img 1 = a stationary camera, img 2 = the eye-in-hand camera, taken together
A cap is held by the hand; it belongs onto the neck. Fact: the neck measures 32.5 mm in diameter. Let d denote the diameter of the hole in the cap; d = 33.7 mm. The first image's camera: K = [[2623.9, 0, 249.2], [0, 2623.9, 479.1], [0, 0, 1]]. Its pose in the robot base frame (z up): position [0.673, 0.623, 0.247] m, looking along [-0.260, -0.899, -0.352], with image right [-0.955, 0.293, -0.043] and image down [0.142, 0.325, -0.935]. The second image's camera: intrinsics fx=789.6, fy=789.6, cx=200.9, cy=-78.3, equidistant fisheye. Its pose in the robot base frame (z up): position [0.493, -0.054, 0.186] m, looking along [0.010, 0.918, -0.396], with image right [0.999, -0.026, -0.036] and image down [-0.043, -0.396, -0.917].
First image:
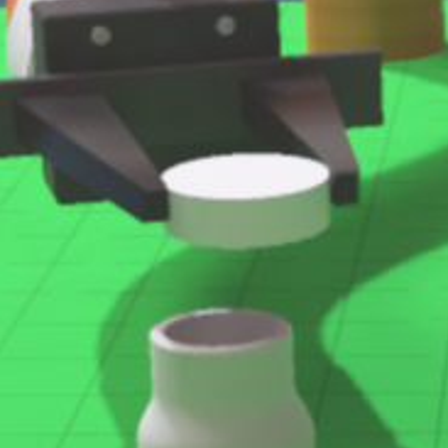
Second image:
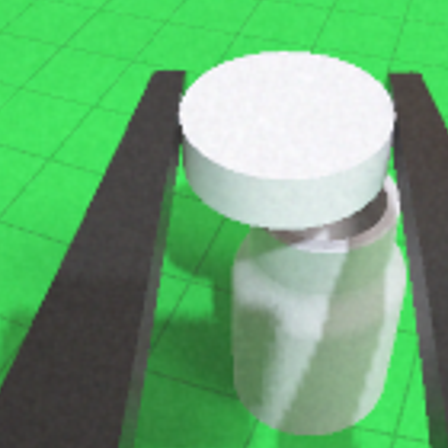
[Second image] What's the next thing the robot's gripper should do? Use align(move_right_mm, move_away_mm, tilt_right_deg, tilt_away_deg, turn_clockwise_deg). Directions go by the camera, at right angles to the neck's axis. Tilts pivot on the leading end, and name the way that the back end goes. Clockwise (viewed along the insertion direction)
align(8.4, 12.1, 0, -1, 0)
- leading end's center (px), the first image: (246, 225)
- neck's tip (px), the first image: (220, 329)
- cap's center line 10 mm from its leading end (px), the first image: (244, 182)
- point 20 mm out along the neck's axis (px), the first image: (216, 244)
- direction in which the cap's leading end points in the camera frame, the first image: [0.04, 0.93, 0.36]
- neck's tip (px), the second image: (325, 196)
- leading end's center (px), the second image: (285, 158)
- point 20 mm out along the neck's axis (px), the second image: (331, 124)
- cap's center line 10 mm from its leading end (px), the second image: (287, 116)
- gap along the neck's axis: 20.8 mm
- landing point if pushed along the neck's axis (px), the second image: (283, 234)
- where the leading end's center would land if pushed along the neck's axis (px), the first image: (250, 311)
